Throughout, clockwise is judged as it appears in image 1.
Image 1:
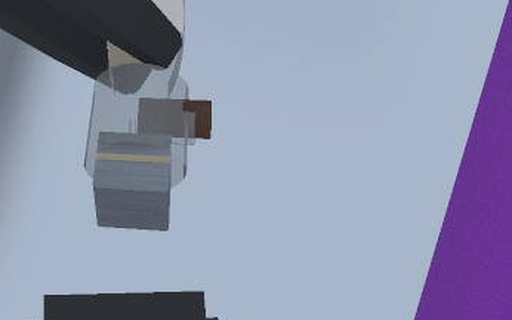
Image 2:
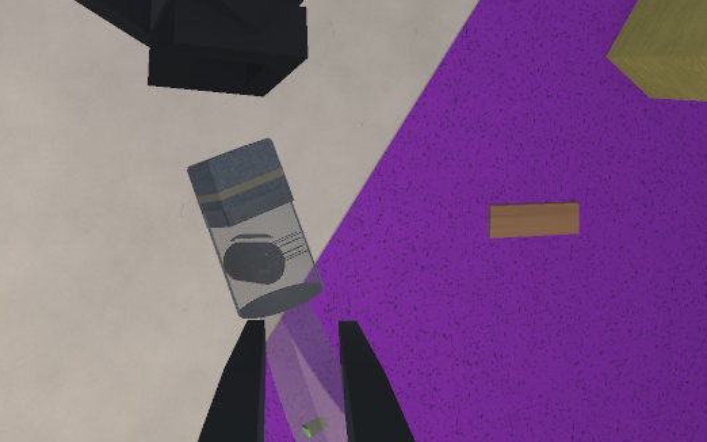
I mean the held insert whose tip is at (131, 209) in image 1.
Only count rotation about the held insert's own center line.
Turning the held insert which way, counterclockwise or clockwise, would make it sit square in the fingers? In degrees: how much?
Clockwise, 26°

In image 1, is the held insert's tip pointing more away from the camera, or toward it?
Toward

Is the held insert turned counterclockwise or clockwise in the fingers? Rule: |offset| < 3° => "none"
Counterclockwise
